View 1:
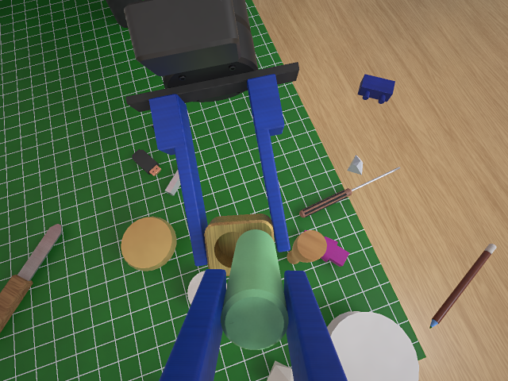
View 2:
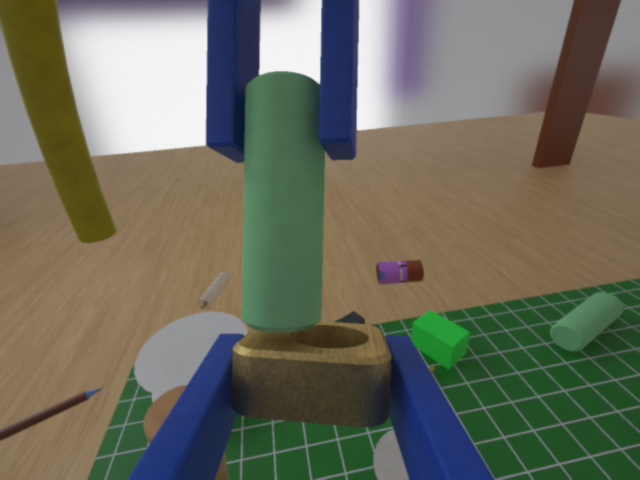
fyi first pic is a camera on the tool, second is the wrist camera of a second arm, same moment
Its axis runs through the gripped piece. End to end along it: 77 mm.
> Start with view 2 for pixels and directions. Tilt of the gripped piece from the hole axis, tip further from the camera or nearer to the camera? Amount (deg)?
0°

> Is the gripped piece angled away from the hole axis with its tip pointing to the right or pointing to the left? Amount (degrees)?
Right, 1°

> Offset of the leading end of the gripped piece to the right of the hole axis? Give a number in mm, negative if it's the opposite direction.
-15.7

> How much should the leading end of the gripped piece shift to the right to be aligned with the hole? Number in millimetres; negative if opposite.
15.7

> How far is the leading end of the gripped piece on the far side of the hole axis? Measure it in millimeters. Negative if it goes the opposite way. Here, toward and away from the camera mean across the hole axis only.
-0.6
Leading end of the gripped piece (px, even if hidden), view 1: (255, 247)
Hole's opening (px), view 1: (233, 250)
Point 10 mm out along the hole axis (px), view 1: (231, 256)
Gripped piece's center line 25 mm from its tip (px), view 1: (255, 263)
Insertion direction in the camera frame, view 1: [0.03, -0.18, 0.98]
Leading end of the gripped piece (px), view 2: (282, 323)
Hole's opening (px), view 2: (328, 335)
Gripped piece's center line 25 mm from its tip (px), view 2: (283, 247)
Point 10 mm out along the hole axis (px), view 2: (329, 305)
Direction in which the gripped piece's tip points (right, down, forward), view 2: [-0.02, 1.00, 0.02]
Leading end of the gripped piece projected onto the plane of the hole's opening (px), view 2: (281, 334)
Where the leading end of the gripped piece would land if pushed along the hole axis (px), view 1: (255, 245)
